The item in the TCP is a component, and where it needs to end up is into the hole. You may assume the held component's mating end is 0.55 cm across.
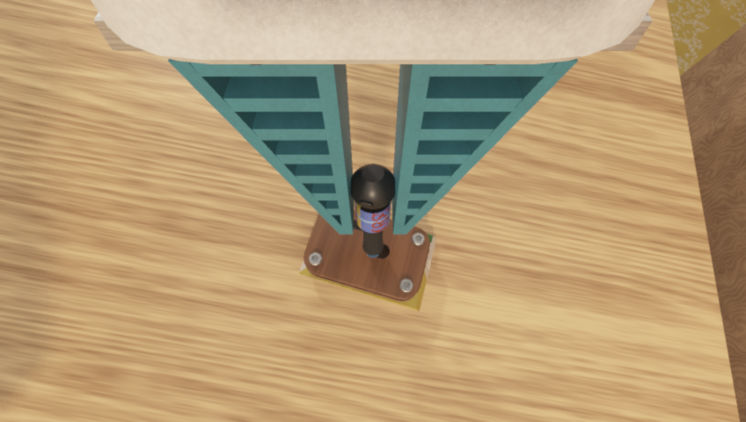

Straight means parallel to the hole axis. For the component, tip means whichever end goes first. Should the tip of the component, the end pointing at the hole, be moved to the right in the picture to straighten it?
No

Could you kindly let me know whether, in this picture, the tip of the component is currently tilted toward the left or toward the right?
The tip is tilted toward the right.

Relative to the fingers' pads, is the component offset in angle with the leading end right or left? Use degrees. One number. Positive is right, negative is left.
0

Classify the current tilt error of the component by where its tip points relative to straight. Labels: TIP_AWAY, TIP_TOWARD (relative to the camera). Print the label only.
TIP_TOWARD

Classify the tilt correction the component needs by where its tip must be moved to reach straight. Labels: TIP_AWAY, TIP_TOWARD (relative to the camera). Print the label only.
TIP_AWAY

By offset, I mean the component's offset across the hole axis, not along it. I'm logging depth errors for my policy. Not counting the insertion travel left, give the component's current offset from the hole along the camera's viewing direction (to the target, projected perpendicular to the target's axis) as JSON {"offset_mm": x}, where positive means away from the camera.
{"offset_mm": -0.9}

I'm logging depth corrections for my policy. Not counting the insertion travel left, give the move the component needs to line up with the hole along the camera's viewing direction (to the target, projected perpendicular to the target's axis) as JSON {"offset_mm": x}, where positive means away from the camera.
{"offset_mm": 0.9}

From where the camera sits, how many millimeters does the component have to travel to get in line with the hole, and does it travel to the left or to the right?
3.6 mm, to the right

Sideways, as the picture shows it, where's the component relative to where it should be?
Too far left
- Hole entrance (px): (382, 251)
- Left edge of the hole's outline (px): (374, 250)
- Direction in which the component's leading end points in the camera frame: [0.00, 0.54, 0.84]
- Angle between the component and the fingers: 0 degrees
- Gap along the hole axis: 0.6 mm
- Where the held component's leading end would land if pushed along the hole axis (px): (372, 252)
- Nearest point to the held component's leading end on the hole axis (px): (382, 250)
